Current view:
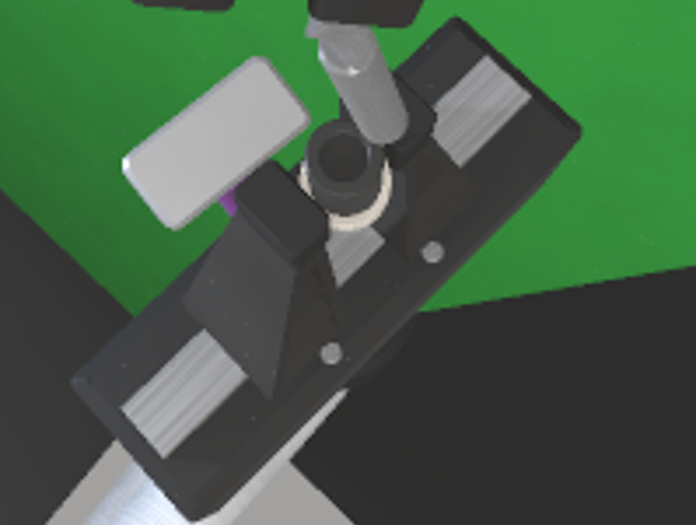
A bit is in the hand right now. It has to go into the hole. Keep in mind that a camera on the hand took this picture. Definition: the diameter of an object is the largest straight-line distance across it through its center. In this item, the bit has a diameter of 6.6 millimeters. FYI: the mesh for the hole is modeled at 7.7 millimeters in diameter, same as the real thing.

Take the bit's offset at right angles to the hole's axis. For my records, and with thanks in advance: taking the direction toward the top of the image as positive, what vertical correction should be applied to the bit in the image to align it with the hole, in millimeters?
+2 mm
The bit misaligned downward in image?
Yes
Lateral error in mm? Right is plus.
5 mm
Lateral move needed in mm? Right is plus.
-5 mm
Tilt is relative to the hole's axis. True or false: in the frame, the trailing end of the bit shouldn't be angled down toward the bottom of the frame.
False
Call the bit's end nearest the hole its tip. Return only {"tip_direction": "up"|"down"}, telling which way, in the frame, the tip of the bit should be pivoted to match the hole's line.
{"tip_direction": "up"}
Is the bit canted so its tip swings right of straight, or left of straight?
Right
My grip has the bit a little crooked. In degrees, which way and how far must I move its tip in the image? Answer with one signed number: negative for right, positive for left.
9°
